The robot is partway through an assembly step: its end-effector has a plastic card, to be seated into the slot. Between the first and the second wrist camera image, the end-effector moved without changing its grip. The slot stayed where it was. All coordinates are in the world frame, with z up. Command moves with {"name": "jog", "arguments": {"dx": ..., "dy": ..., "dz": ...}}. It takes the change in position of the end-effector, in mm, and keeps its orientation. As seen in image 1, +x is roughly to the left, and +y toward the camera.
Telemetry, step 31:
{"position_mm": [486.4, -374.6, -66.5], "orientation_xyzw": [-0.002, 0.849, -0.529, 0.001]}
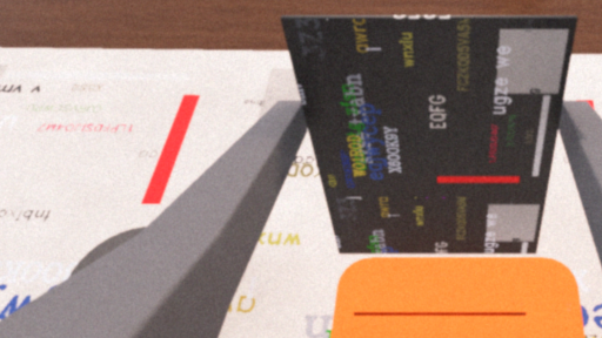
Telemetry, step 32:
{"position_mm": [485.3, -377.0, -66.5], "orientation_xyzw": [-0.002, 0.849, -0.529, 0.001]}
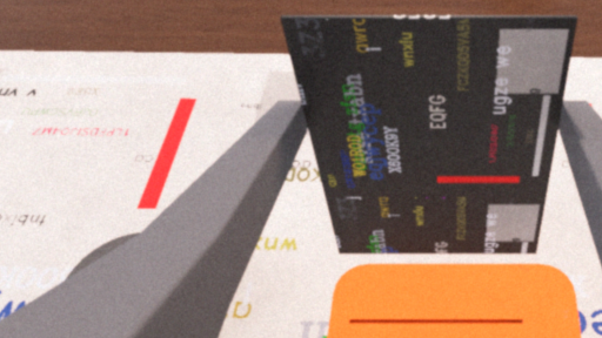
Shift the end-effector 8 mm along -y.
{"name": "jog", "arguments": {"dx": 0.0, "dy": -8.0, "dz": 0.0}}
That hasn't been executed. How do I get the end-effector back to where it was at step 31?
{"name": "jog", "arguments": {"dx": 1.1, "dy": 2.4, "dz": 0.0}}
